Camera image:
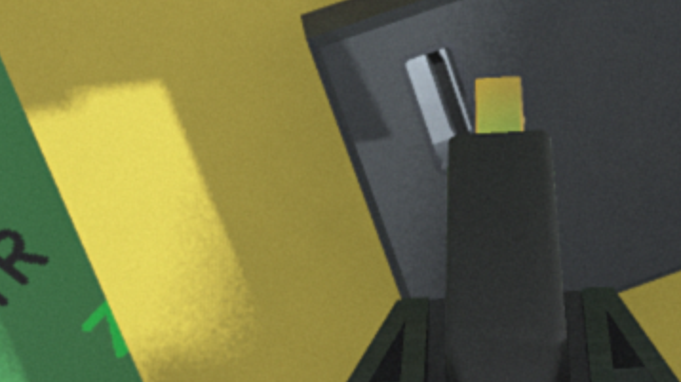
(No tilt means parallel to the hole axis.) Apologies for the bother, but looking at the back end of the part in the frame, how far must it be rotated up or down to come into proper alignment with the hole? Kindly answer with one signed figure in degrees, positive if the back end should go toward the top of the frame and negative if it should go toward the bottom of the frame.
+19°

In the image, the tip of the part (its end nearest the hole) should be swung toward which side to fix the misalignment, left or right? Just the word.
left

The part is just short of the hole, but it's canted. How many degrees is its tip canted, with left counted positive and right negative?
-7°

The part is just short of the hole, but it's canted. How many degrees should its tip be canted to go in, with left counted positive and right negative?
+7°

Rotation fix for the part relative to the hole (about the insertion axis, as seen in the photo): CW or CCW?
CCW

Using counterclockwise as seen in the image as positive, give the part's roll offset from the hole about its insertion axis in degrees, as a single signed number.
-13

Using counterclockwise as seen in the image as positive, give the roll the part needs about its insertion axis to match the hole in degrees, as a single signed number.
13

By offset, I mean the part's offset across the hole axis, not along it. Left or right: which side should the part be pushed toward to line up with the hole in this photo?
left
